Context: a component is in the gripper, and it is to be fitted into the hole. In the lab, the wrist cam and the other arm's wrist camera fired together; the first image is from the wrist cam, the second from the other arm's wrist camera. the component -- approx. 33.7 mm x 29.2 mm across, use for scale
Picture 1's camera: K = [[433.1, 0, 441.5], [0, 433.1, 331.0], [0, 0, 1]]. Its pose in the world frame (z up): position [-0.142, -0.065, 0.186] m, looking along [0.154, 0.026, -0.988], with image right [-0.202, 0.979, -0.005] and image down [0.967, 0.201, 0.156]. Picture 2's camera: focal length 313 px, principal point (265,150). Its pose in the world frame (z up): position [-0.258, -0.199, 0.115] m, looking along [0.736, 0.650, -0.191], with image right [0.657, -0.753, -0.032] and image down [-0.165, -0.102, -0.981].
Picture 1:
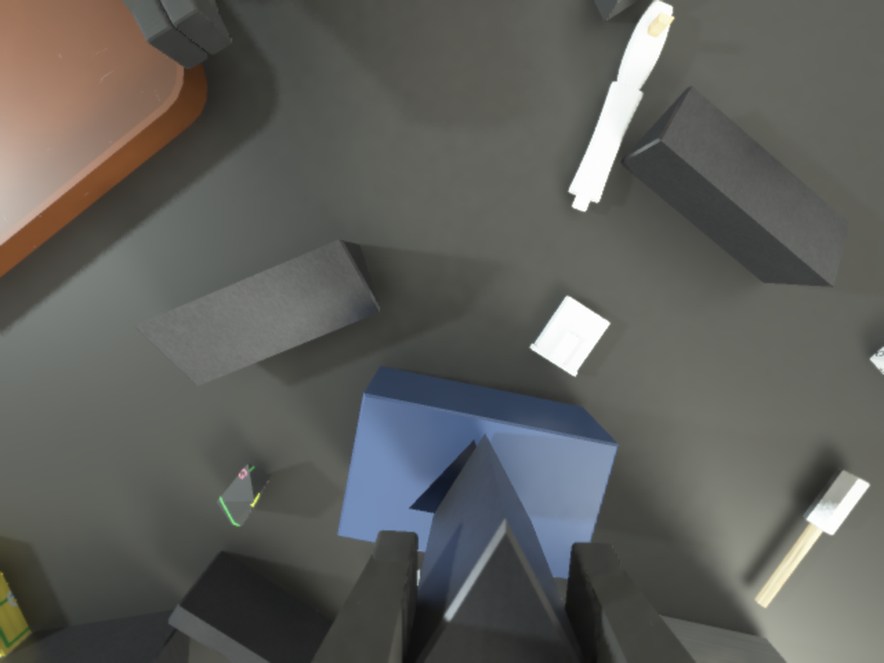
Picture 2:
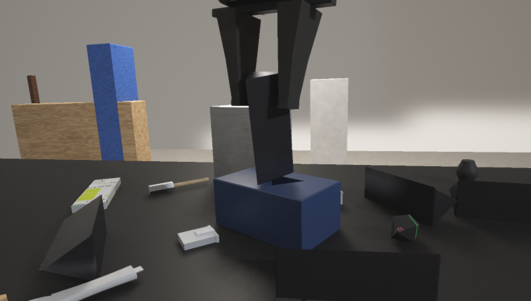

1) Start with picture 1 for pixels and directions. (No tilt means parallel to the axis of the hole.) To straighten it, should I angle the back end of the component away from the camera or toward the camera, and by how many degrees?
Away from the camera, 13 degrees
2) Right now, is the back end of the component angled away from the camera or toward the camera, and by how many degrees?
Toward the camera, 13 degrees
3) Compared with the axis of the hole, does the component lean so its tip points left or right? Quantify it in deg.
1° right
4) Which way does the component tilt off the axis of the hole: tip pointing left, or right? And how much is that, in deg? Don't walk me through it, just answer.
1° right
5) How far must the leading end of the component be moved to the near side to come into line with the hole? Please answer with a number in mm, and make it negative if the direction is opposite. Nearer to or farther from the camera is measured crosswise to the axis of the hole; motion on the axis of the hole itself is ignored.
-3
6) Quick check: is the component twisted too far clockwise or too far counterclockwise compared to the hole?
counterclockwise
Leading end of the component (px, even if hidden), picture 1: (483,489)
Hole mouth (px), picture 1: (462,492)
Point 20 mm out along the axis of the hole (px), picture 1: (464,525)
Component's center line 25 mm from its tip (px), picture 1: (486,515)
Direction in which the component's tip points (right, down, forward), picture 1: [0.06, 0.06, 1.00]
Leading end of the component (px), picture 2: (270,174)
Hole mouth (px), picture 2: (280,180)
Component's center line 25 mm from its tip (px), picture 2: (267,146)
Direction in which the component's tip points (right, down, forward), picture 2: [0.09, 0.91, 0.39]
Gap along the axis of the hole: 5 mm
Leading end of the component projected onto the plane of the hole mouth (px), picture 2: (270,180)
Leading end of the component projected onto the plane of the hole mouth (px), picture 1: (481,481)
